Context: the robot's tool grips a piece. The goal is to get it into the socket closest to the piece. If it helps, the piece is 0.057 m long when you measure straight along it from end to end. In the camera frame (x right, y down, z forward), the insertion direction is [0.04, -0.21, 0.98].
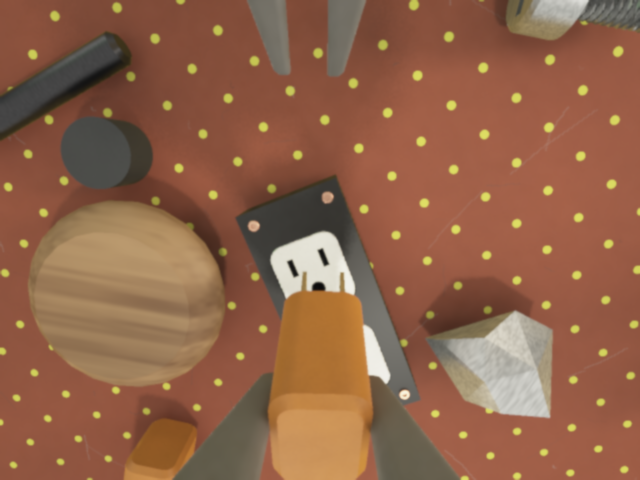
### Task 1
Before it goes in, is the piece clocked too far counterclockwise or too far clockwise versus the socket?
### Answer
clockwise

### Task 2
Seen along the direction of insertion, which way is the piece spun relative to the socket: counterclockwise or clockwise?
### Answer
It's spun clockwise.

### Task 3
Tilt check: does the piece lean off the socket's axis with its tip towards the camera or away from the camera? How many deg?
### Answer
Towards, 18°

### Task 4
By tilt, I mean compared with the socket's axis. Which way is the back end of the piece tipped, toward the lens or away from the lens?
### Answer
Away from the lens
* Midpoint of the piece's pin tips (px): [323, 290]
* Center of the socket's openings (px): [313, 274]
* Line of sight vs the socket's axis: 19°
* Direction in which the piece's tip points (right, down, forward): [0.01, -0.51, 0.86]
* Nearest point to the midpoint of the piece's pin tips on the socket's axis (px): [310, 287]
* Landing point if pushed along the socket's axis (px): [324, 277]
